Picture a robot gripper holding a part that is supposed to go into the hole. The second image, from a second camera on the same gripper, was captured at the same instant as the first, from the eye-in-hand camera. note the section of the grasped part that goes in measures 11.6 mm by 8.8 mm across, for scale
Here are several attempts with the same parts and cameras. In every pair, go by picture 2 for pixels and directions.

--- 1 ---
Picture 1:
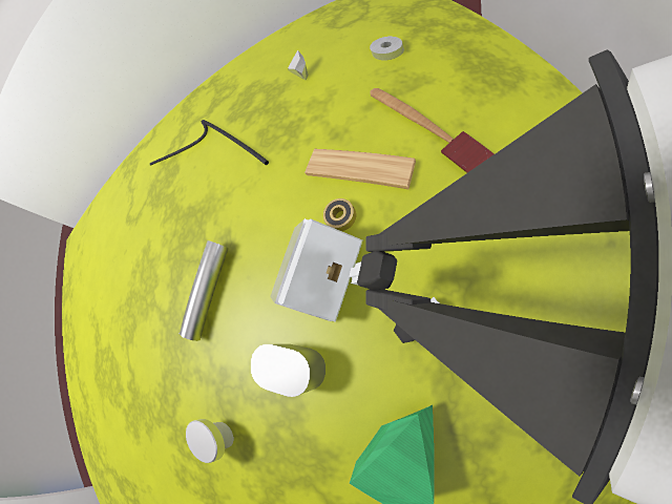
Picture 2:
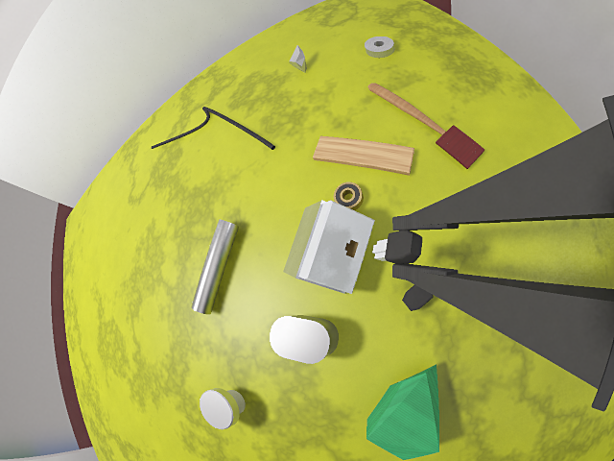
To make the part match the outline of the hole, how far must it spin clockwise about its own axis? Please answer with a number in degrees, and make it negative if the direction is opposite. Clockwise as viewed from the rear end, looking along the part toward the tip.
4

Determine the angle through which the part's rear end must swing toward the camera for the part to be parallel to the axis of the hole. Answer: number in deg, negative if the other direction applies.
1

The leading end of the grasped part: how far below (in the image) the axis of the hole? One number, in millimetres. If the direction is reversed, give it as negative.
1.0

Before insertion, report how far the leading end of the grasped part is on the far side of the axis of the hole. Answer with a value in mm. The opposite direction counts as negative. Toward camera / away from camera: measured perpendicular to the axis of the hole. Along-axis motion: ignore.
5.3
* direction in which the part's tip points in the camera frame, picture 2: [-0.31, 0.14, 0.94]
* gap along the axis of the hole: 29.3 mm

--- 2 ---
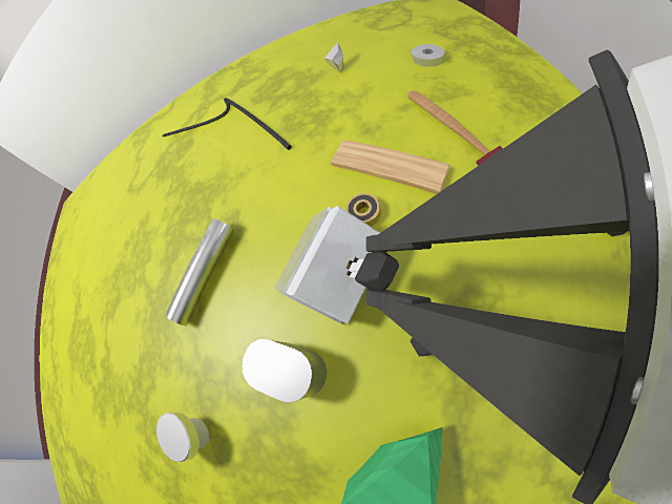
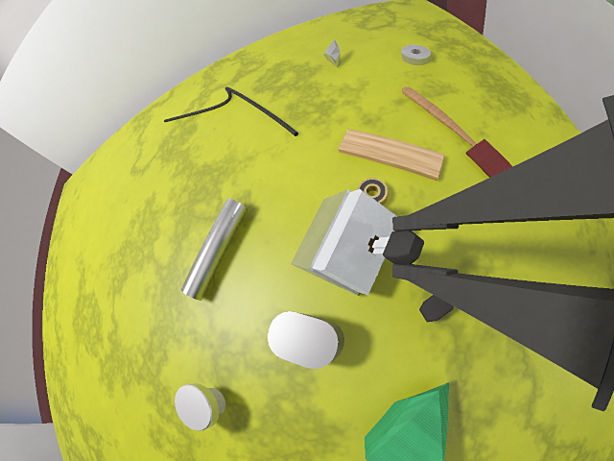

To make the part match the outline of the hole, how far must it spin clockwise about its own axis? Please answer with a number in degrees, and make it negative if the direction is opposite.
-1

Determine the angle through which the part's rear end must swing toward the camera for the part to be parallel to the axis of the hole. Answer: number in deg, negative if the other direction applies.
0

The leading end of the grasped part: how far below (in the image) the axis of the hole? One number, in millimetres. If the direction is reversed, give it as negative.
1.6

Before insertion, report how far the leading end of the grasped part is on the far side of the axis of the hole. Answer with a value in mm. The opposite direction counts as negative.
-1.2
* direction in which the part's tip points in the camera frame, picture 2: [-0.32, 0.04, 0.95]
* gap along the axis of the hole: 6.4 mm

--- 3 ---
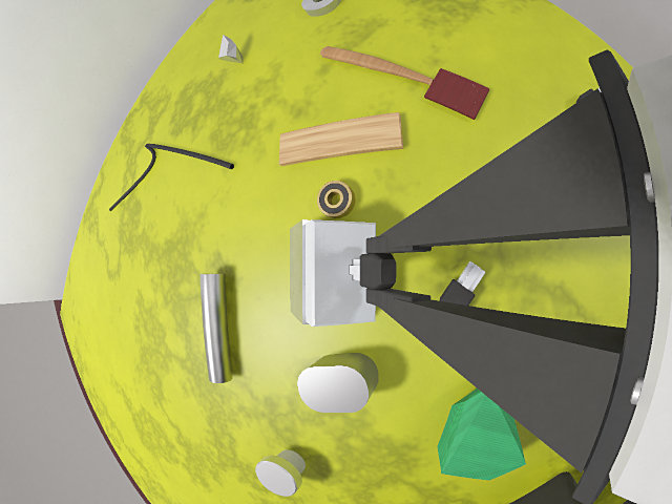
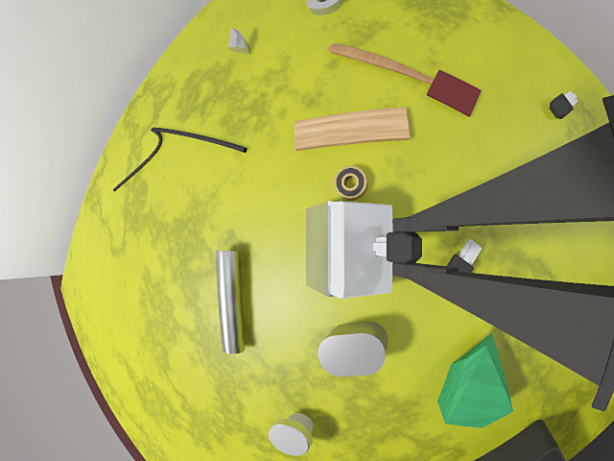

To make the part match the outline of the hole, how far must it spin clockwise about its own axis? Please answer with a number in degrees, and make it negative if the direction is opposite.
0

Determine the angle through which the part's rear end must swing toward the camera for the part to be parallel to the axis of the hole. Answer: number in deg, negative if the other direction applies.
0

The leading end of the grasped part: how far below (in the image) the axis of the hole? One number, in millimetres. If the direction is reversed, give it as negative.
0.0

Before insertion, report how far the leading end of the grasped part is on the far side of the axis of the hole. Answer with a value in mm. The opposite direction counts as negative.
0.0
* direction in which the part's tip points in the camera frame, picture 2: [-0.32, 0.00, 0.95]
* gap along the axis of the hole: 0.2 mm
